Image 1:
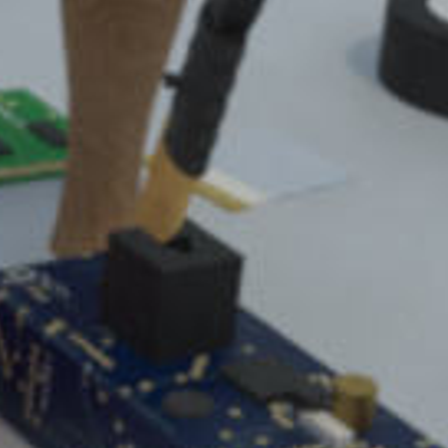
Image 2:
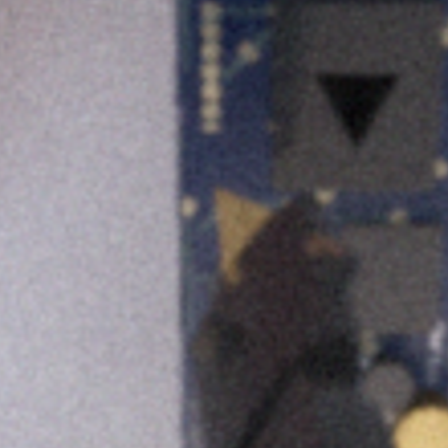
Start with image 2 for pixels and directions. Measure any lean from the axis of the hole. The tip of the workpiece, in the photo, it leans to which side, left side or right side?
left

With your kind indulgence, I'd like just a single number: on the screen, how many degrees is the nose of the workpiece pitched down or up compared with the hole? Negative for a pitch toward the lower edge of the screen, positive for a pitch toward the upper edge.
+10°

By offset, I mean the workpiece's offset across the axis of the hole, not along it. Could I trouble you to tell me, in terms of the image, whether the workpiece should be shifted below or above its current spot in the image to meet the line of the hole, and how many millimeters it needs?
Above, 8.4 mm

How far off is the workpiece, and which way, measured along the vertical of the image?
8.4 mm toward the bottom

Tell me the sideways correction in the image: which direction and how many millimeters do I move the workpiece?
Right, 9.2 mm

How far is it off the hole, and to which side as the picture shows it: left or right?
9.2 mm to the left

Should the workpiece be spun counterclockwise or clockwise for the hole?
Counterclockwise
